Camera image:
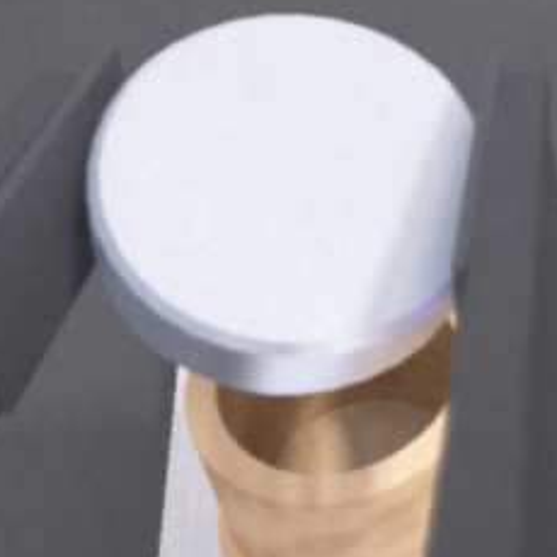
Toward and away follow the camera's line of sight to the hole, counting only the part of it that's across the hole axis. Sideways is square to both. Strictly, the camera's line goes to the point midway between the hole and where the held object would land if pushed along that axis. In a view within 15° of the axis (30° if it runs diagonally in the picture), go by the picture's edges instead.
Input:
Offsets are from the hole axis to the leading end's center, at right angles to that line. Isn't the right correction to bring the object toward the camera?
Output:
Yes
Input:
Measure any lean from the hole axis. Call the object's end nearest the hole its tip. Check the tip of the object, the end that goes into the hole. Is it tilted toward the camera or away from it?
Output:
Away from it
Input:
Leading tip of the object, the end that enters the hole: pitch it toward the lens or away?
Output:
Toward the lens
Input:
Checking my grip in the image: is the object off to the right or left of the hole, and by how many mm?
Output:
Left, 4 mm
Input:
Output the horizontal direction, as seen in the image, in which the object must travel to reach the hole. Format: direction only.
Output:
right
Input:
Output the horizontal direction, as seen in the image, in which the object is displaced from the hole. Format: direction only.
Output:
left
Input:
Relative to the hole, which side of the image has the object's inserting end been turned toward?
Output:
Left
